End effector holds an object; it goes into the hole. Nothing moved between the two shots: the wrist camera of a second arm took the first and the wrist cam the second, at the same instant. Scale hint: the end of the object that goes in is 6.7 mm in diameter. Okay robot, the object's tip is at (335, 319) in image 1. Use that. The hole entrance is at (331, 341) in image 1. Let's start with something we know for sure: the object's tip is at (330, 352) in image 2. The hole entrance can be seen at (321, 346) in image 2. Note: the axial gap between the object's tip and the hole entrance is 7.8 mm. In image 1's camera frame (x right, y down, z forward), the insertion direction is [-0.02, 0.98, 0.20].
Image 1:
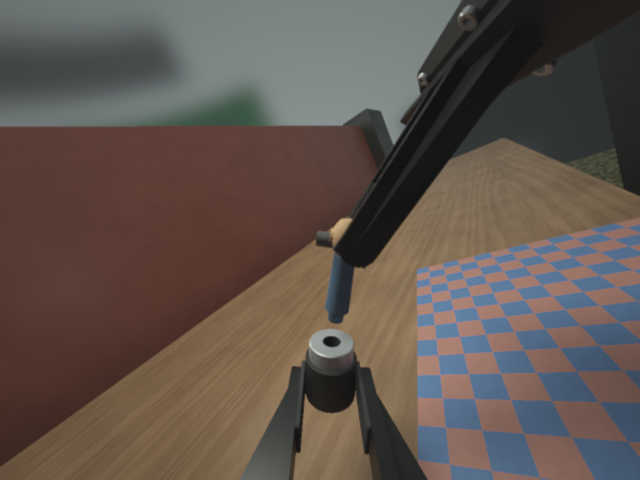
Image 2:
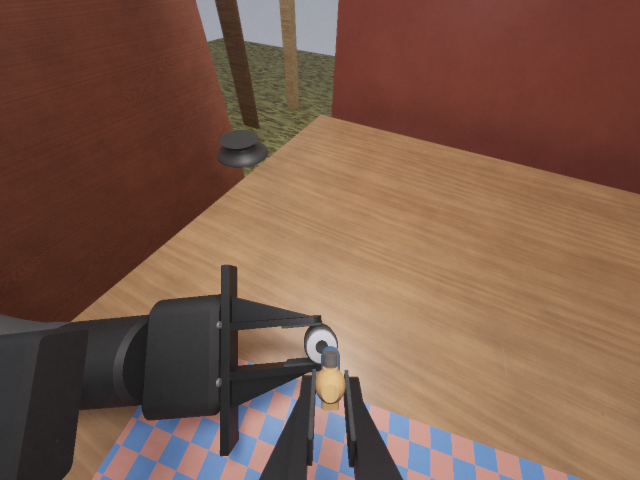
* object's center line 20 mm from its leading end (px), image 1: (341, 277)
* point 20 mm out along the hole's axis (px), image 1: (333, 296)
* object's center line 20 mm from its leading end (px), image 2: (330, 367)
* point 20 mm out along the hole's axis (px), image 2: (324, 355)
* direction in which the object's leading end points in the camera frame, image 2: [0.05, 0.13, 0.99]
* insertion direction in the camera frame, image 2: [-0.06, 0.22, 0.97]
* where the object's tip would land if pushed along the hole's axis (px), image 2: (329, 348)
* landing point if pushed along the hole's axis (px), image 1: (334, 335)

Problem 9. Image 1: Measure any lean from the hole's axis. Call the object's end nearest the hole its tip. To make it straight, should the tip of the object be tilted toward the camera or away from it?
The tip should be tilted 6.7° toward the camera.

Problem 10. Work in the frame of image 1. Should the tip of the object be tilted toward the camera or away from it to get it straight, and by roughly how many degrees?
Toward the camera, 6.7°

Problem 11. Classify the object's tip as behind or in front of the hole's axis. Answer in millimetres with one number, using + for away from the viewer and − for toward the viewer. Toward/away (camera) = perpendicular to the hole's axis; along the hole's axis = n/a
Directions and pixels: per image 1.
+4

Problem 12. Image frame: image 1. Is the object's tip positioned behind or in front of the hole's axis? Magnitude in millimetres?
4 mm behind

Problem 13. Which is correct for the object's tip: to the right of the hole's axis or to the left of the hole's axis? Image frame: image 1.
right

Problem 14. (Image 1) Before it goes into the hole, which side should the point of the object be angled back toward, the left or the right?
It should be angled back toward the right.

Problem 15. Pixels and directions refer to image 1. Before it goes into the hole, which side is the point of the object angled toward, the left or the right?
It's angled toward the left.
